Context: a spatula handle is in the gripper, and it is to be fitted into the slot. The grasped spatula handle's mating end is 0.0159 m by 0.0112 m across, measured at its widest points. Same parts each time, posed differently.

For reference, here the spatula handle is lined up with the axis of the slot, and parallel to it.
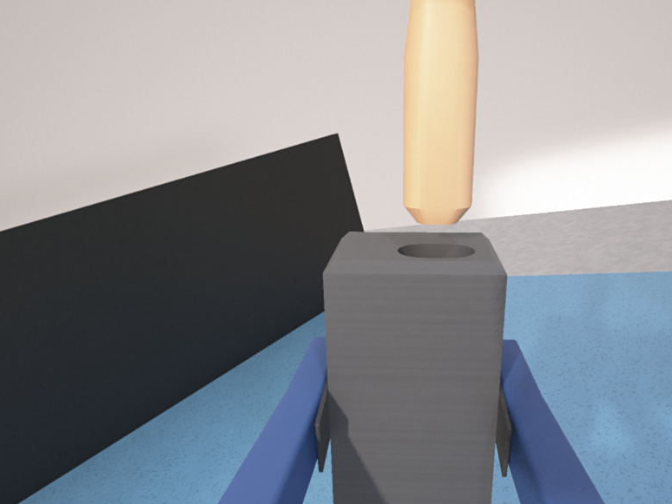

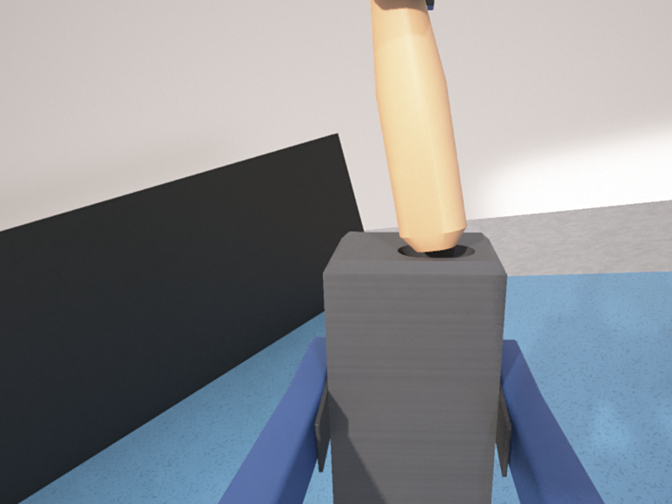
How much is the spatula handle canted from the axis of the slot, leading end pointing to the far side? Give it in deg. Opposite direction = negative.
-4.2
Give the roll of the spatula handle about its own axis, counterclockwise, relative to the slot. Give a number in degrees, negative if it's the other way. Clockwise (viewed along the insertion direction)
-17.9
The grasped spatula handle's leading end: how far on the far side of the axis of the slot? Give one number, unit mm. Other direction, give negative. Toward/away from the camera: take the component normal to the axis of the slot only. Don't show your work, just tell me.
-2
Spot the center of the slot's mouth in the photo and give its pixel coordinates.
(436, 250)
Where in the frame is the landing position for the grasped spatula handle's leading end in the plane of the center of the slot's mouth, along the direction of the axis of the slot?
(435, 252)

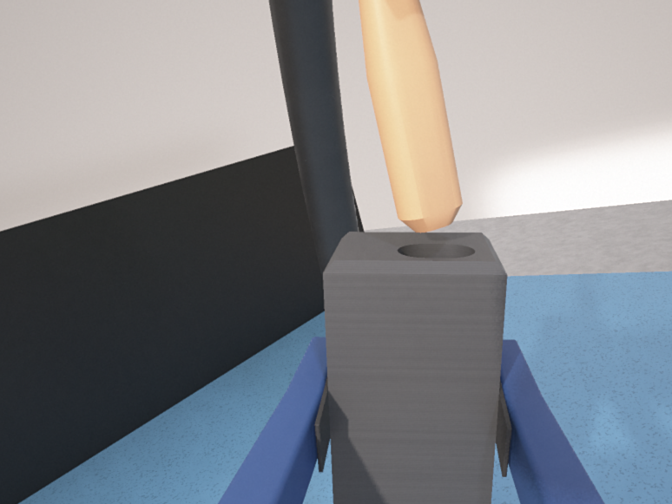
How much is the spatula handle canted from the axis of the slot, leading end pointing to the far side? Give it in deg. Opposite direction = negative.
3.0
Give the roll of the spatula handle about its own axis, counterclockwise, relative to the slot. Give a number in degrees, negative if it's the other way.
22.3
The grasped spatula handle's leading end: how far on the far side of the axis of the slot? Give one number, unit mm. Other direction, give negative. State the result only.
2
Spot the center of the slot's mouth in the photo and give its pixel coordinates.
(436, 250)
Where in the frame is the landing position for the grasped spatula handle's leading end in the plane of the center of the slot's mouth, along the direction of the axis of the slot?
(432, 248)

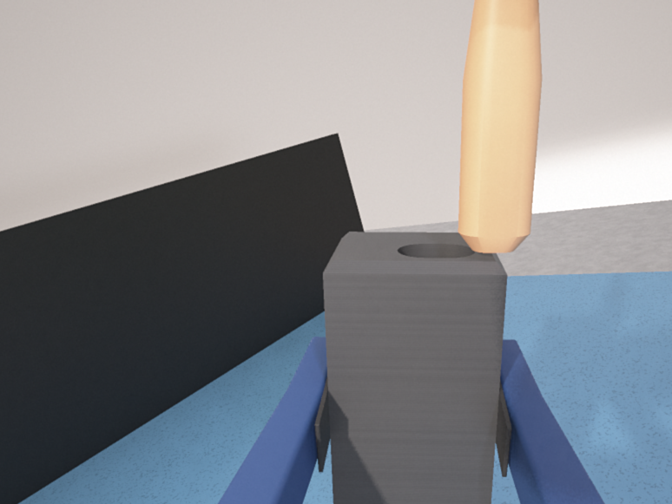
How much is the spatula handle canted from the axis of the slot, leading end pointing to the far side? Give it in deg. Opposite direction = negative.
-0.2
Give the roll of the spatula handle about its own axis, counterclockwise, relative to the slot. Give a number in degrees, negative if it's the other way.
0.6
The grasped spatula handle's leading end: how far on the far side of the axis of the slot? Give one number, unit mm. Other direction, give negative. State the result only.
-6
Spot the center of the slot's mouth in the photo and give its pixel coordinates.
(436, 250)
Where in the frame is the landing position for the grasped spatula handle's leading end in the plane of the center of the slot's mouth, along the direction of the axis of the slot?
(492, 258)
